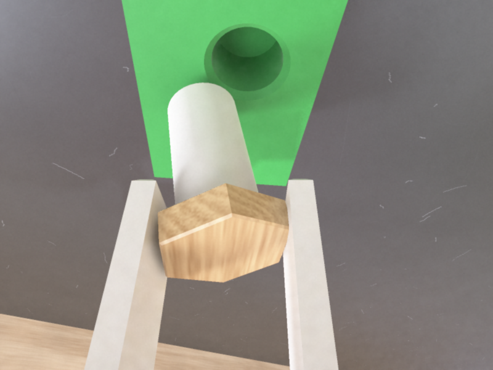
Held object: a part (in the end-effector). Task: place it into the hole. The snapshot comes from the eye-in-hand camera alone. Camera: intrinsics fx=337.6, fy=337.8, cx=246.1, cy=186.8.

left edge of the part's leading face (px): (174, 108)
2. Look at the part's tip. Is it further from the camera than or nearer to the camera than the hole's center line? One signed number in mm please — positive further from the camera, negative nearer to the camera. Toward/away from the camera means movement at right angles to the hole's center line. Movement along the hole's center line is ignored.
12.7
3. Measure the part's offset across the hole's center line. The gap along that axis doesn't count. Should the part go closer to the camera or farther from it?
Closer
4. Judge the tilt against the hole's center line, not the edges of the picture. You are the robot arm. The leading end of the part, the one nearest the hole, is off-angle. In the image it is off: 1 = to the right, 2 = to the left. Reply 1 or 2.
2
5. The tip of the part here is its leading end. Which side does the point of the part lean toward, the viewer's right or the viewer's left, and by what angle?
The viewer's left, 11°
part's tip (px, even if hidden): (201, 107)
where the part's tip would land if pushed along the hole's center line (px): (202, 96)
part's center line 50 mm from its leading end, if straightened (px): (182, 257)
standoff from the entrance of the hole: 5.0 mm
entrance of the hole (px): (247, 65)
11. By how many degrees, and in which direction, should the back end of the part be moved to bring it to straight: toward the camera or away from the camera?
2°, away from the camera
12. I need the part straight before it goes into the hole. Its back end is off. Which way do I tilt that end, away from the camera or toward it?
Away from the camera.
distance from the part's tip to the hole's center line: 18.0 mm
